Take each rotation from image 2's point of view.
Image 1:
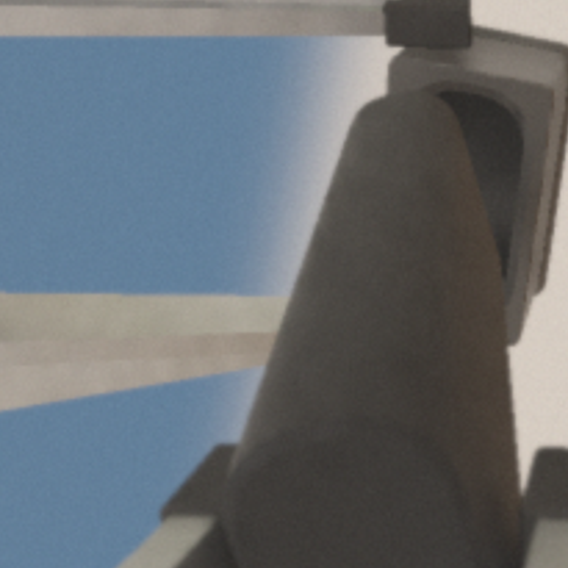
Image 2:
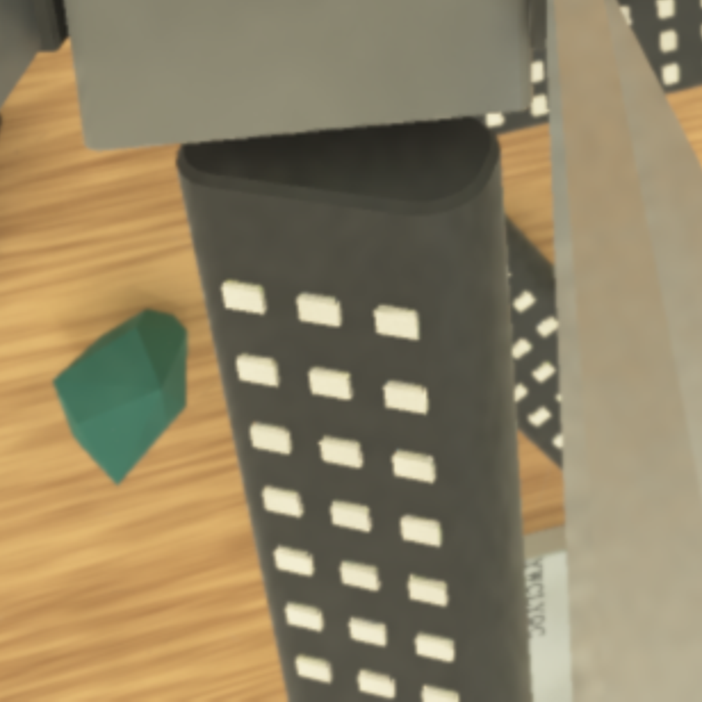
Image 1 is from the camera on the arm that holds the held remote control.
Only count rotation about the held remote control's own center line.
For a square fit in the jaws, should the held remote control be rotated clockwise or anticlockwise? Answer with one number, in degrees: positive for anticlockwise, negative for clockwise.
+13
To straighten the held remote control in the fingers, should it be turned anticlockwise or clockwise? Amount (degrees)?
anticlockwise, 13°
